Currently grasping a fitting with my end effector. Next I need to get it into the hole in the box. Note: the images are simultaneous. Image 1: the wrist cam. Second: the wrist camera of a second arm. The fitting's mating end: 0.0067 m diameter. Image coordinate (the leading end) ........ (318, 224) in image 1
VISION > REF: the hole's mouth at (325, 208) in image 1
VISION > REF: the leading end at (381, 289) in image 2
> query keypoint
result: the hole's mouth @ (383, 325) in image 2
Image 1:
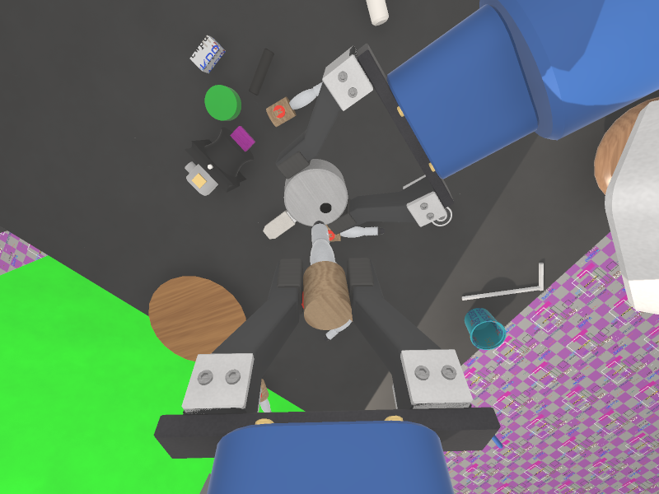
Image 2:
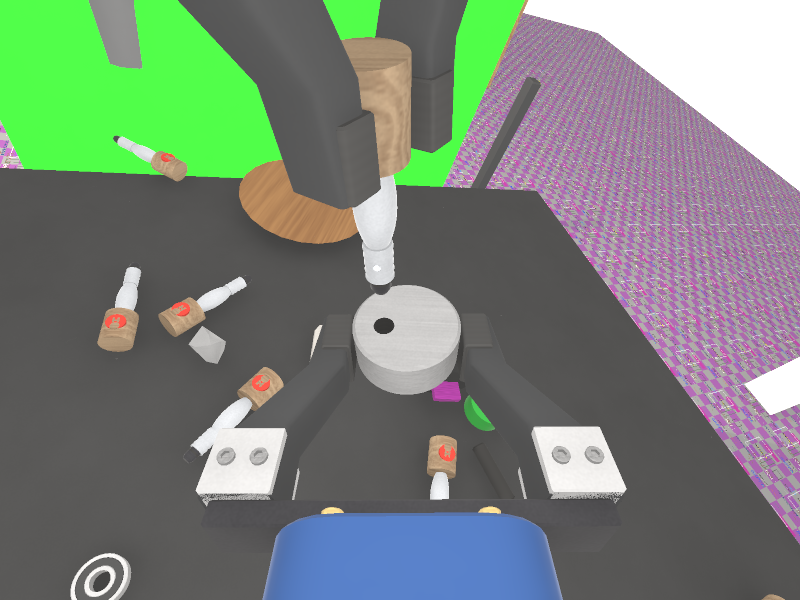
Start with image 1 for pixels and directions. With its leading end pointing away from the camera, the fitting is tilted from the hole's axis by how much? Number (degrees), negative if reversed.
0
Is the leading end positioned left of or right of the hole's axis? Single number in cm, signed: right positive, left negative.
-0.50
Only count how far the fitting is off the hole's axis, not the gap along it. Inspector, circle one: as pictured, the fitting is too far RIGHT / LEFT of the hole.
Left
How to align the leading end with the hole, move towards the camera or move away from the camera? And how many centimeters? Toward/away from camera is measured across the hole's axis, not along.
Towards, 0.35 cm
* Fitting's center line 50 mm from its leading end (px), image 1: (324, 282)
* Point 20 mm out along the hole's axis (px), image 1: (328, 225)
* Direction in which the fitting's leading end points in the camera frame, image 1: [-0.08, -0.57, 0.82]
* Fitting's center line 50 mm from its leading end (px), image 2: (370, 143)
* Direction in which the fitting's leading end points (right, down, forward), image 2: [0.02, 0.65, 0.76]
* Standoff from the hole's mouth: 1.14 cm
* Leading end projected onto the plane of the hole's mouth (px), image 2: (383, 311)
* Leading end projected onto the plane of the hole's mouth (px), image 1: (317, 214)
